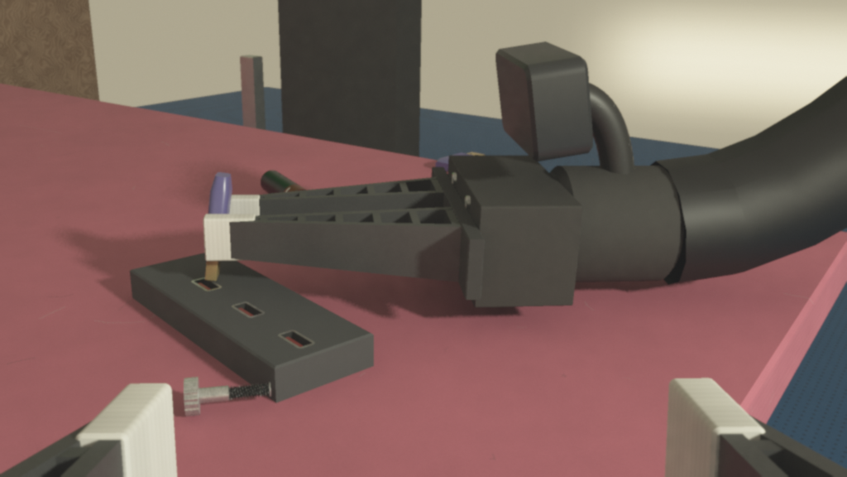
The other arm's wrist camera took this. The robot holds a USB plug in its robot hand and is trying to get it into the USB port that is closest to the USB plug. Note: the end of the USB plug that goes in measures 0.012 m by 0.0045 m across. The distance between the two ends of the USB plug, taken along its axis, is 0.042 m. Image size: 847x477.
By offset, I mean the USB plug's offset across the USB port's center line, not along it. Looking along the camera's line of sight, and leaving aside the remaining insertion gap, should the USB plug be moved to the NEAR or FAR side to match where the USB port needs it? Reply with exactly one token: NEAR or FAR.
NEAR
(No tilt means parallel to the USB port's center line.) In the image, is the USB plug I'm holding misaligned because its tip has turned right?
No
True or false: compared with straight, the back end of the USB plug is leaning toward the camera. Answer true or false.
false
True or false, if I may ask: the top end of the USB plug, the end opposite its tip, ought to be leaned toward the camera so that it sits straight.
True
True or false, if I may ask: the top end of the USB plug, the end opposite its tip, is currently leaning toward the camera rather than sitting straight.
False
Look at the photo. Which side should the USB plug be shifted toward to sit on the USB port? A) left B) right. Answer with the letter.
A
